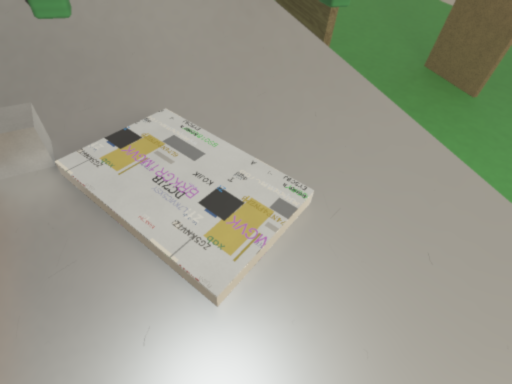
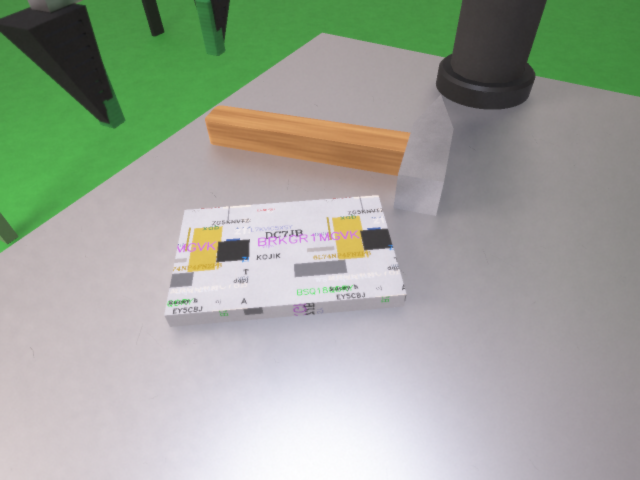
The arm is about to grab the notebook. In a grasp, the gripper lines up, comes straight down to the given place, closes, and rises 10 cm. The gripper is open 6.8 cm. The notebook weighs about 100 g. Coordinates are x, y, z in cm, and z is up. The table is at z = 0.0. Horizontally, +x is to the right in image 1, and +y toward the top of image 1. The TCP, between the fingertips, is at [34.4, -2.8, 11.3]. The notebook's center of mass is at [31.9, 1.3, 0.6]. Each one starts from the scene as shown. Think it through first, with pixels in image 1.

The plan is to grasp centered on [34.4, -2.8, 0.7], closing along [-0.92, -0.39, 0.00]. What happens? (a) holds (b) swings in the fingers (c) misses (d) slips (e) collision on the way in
Open fingertips: [154, 257] and [278, 220]
Their height above the table: 0.7 cm
Way in: a finger hits the notebook at [286, 208].
Answer: e

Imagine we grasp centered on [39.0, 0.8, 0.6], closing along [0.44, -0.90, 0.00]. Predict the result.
Open fingertips: [273, 161] and [332, 236]
Their height above the table: 0.6 cm
Way in: clear.
The fingers overlap it by 0.6 cm from their tips.
They meet a corner or a slope.
That's too steep for friction to hold.
Answer: It slips out as the fingers close.
